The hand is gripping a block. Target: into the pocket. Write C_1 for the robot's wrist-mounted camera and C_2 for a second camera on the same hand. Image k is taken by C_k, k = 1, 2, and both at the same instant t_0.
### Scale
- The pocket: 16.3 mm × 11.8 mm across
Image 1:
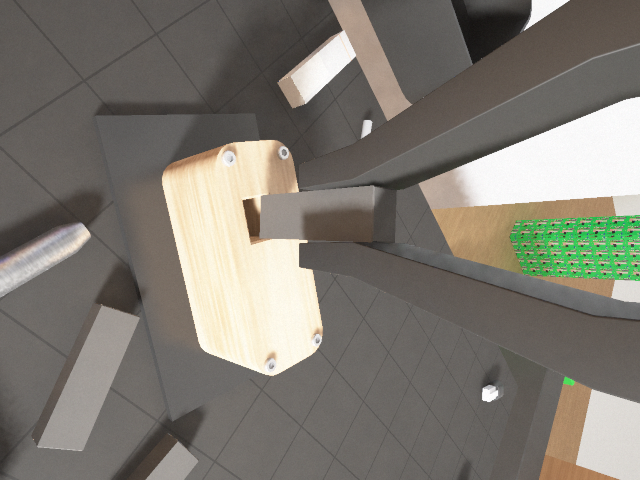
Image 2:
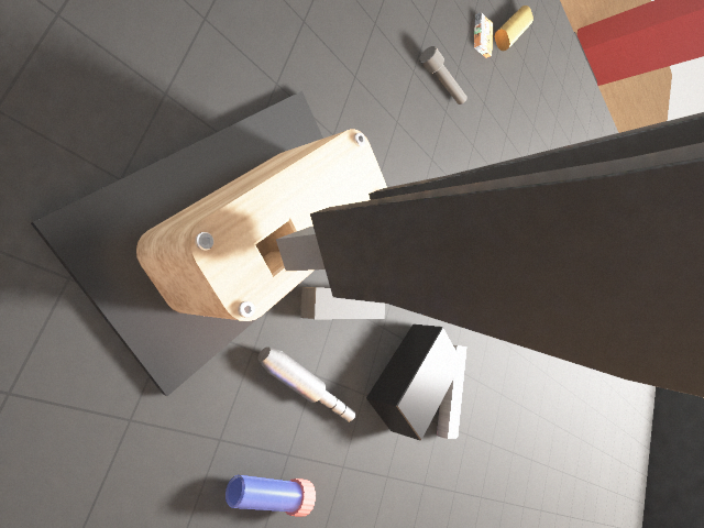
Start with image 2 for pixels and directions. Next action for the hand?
Turn the block 13.8° anticlockwise, as seen from its back end. Move the block 0.001 m toward the top of the picture. Then guide it straight in.
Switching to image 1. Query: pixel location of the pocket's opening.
(260, 218)
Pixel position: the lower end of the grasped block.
(271, 217)
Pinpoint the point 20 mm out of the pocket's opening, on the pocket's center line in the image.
(294, 215)
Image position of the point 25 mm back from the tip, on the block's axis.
(319, 216)
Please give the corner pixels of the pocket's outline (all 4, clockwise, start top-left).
(243, 199), (268, 195), (276, 235), (252, 242)
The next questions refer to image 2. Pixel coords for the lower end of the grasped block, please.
(297, 248)
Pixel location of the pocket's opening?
(281, 247)
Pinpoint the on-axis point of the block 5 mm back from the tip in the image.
(307, 247)
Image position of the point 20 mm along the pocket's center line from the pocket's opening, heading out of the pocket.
(318, 243)
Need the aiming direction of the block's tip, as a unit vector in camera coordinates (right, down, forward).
[-0.72, 0.02, 0.69]
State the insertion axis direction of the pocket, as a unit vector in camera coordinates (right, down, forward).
[-0.70, 0.00, 0.72]
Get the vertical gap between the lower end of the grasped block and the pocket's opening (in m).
0.008
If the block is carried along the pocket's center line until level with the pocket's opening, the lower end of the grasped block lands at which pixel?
(282, 249)
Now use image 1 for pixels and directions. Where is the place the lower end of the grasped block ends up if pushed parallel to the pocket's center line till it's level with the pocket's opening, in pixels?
(258, 218)
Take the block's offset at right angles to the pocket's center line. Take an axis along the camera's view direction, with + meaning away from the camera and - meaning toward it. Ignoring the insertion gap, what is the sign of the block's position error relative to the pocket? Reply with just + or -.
-
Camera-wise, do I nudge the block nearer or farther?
farther
